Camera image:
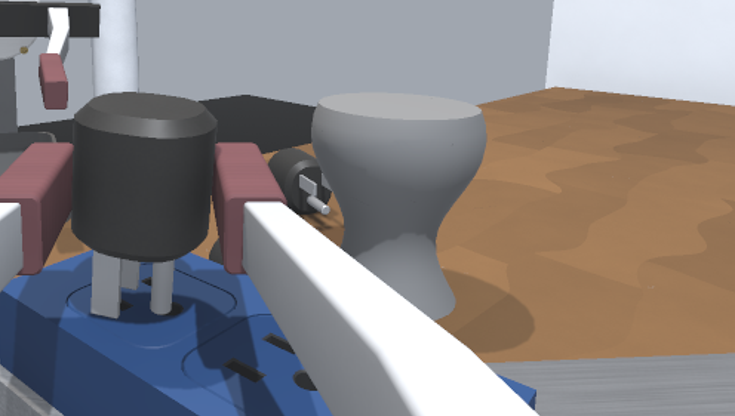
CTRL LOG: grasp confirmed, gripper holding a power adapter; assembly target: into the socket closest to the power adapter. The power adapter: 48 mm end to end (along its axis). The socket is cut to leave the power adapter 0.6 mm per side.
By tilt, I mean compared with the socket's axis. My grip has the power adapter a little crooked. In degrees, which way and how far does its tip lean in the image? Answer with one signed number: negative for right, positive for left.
3.5°
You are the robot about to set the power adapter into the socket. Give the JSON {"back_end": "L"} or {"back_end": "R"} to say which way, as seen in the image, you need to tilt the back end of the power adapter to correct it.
{"back_end": "L"}
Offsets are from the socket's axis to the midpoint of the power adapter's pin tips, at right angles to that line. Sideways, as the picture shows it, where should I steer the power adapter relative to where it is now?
Further right
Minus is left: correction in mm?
3.5 mm
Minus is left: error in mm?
-3.5 mm
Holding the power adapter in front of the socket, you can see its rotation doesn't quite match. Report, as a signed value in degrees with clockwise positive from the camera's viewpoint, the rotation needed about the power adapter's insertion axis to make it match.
+29.1 degrees
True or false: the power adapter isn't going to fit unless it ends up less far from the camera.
False
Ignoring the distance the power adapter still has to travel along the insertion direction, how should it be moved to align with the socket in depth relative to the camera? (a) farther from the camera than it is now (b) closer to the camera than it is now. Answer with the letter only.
a
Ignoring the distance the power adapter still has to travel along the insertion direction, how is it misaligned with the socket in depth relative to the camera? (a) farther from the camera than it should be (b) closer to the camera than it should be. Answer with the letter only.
b
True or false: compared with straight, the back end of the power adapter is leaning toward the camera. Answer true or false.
true
